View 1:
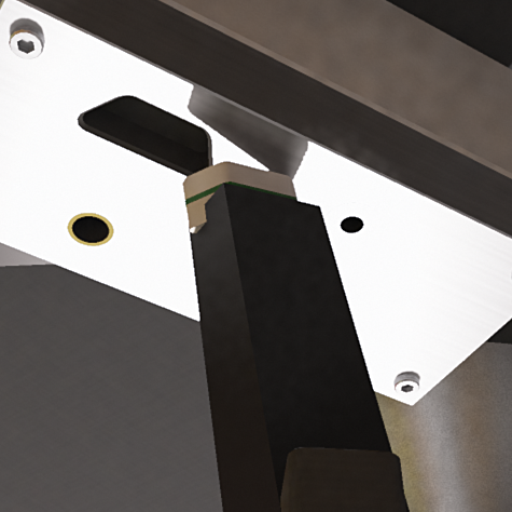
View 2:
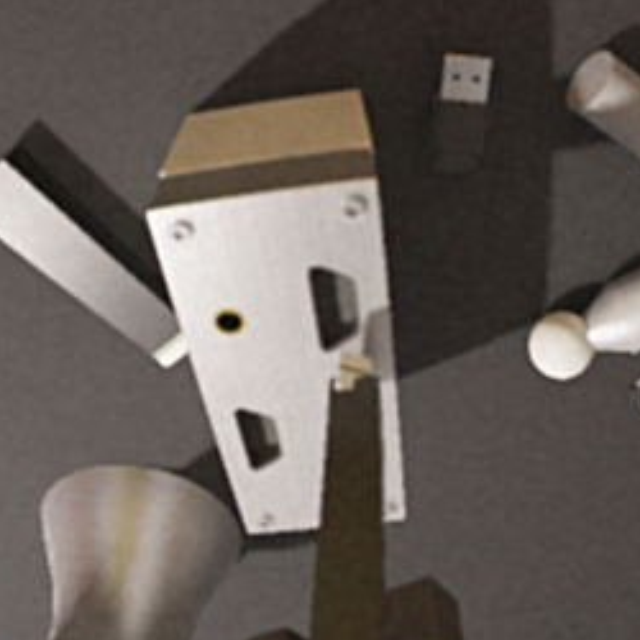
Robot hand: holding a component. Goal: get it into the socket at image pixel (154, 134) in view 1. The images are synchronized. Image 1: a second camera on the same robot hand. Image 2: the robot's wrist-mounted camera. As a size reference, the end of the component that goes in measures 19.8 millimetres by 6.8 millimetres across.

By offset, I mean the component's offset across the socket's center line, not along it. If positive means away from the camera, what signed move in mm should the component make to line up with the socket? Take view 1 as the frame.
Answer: -4 mm

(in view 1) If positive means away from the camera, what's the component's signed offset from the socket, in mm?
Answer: +4 mm

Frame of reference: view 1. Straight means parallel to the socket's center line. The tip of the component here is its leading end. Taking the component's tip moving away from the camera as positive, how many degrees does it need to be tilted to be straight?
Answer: 12°

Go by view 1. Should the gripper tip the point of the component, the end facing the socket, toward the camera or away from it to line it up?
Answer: Away from it

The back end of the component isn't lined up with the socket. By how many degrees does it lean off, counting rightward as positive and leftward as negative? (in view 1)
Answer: +11°

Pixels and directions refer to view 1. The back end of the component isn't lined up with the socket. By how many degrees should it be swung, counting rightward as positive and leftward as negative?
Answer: -11°

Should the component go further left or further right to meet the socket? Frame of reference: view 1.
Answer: left
